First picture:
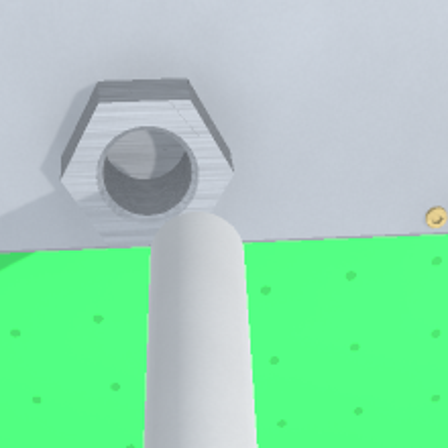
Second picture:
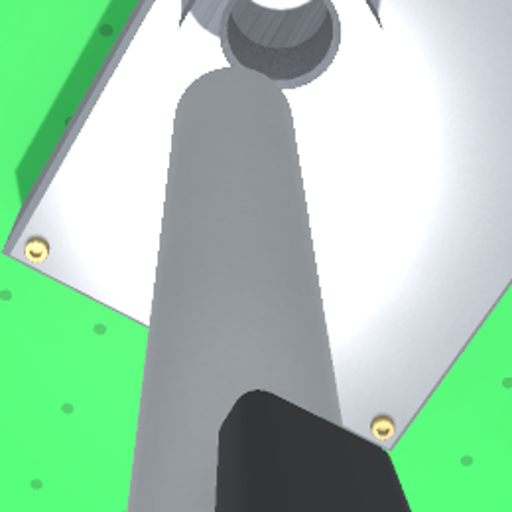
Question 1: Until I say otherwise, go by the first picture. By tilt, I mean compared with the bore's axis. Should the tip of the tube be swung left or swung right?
It should be swung left.
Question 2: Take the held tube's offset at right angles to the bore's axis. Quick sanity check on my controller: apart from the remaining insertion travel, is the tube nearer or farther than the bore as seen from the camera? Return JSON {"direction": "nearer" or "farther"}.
{"direction": "farther"}
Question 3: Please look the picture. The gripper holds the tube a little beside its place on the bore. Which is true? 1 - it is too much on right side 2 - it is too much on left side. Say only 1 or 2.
1
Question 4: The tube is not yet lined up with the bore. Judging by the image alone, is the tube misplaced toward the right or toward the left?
Toward the right
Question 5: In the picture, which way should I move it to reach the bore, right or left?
left
